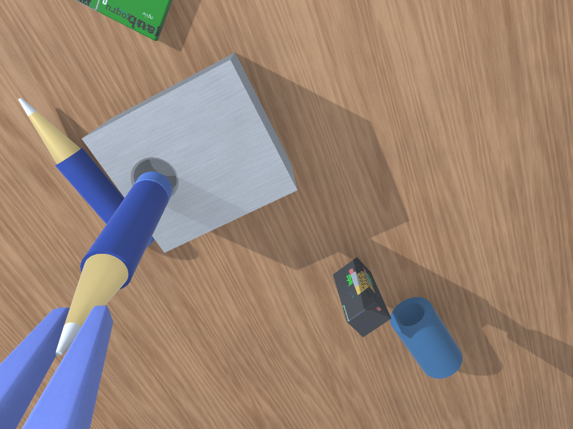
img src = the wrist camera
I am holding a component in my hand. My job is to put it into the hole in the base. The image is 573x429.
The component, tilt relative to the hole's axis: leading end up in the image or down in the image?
Up

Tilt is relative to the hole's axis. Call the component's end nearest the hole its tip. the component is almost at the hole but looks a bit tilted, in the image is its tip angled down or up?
its tip is angled up.
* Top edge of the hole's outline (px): (151, 159)
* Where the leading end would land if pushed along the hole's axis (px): (156, 184)

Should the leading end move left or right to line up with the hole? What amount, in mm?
0 mm
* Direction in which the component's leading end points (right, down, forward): [-0.02, -0.50, 0.87]
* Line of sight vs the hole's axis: 24°
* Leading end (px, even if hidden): (154, 187)
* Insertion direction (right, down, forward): [-0.06, -0.43, 0.90]
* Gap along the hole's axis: 3 mm
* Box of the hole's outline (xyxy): [133, 159, 176, 199]
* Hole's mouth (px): (154, 179)

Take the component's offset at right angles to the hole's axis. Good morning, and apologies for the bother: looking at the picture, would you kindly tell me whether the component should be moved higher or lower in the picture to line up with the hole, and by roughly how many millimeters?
Higher, by 3 mm

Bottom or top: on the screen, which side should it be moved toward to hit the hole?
top
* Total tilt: 5°
